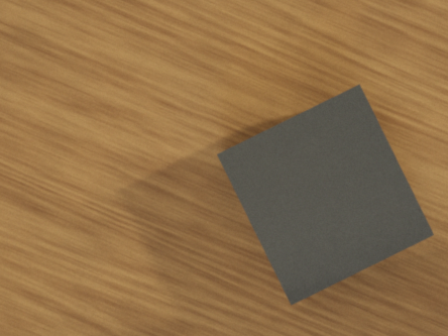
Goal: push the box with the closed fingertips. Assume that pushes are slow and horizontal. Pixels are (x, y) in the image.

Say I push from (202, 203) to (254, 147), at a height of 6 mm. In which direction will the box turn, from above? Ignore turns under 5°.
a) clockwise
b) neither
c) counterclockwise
a
